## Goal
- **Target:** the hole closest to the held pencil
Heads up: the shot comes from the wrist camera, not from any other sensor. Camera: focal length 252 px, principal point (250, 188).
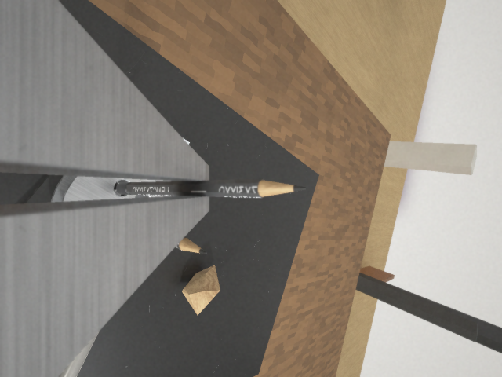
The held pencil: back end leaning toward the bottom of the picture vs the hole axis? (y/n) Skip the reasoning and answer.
No

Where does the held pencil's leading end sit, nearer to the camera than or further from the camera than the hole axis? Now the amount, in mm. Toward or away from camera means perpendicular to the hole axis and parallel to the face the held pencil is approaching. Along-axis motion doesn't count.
Nearer, 4.1 mm

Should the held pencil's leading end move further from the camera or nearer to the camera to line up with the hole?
Further

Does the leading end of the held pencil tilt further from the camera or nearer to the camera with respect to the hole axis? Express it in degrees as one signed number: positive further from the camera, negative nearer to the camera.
-4

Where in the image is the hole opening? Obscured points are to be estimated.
(123, 188)

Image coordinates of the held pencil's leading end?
(121, 188)

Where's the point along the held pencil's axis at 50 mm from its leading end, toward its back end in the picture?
(173, 188)

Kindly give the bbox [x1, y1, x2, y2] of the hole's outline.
[114, 179, 131, 196]

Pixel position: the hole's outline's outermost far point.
(131, 190)

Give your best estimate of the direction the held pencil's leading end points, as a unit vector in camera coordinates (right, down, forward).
[-0.81, 0.00, 0.58]

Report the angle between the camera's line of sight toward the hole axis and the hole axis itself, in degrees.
23°

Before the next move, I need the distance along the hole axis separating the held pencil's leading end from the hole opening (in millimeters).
7.5 mm

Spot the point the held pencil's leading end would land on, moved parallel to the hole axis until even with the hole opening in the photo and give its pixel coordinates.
(116, 187)
